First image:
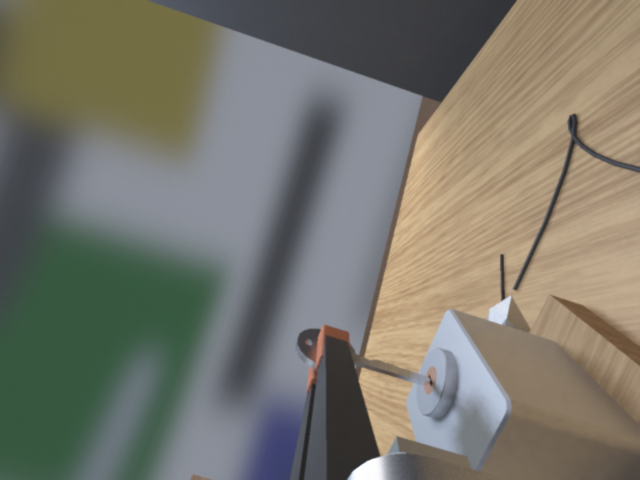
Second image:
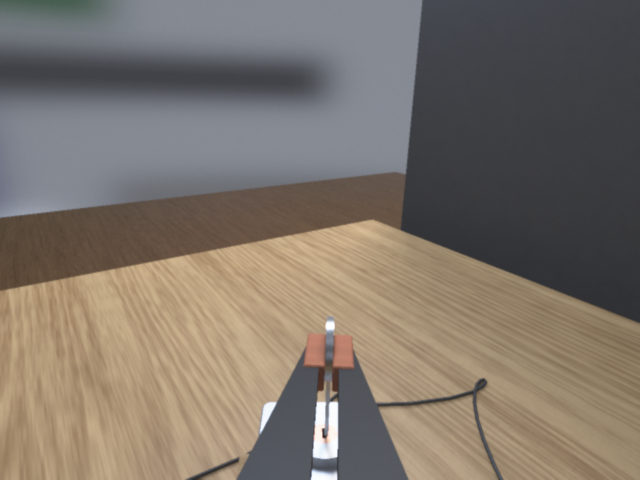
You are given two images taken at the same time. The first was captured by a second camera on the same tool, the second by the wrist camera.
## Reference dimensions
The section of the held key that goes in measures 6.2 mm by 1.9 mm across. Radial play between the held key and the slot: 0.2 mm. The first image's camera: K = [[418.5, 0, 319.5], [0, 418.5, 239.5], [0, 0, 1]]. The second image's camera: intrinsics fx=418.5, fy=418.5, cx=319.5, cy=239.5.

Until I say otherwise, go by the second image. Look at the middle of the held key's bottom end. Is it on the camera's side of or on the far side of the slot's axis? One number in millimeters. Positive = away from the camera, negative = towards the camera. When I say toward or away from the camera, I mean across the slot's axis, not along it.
-2
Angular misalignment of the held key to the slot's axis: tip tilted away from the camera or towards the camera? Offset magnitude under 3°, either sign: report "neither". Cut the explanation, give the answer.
neither
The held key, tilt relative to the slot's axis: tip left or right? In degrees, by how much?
0°
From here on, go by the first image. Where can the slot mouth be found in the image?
(430, 380)
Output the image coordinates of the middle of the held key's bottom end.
(429, 381)
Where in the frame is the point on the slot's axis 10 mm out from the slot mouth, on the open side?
(408, 373)
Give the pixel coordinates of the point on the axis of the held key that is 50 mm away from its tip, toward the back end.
(318, 347)
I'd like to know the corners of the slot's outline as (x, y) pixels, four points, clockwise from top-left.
(429, 373), (432, 382), (430, 387), (427, 378)
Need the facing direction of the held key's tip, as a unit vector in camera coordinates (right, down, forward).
[0.95, 0.30, 0.06]
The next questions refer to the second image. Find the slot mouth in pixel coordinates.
(324, 433)
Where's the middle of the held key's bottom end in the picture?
(326, 434)
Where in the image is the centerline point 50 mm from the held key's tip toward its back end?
(329, 341)
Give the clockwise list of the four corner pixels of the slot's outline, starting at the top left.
(321, 427), (326, 427), (326, 438), (321, 438)
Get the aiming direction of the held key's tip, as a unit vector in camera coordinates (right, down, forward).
[-0.02, 0.94, 0.34]
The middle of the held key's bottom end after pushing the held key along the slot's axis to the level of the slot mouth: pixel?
(326, 437)
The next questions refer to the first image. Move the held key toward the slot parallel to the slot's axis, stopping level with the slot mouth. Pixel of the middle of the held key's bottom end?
(432, 382)
